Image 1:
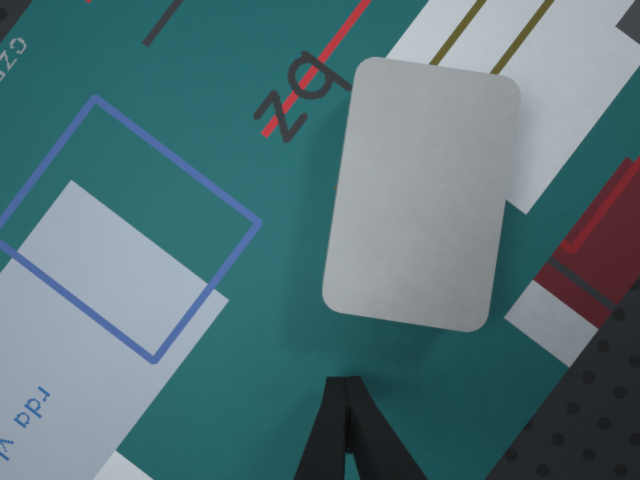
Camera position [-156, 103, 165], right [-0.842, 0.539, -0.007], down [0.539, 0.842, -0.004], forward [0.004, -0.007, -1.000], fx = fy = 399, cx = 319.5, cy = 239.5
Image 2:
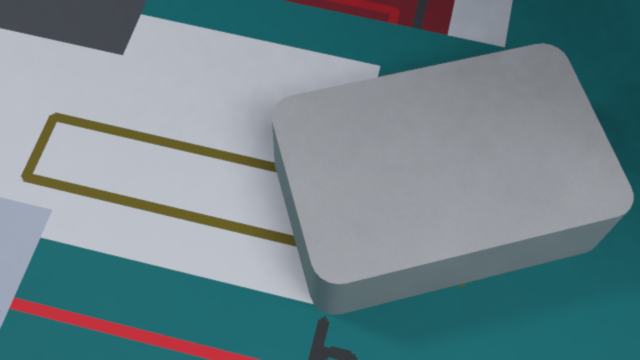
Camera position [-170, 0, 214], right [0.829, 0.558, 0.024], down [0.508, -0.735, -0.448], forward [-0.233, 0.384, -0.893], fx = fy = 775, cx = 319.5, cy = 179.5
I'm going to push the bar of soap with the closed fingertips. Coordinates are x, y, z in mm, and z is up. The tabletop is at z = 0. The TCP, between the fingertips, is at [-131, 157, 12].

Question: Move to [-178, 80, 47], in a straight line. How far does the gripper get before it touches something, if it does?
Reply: About 28 mm

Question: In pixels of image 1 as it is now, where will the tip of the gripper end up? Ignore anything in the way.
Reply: [344, 134]

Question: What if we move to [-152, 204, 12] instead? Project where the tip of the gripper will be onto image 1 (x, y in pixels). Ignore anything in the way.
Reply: [456, 469]
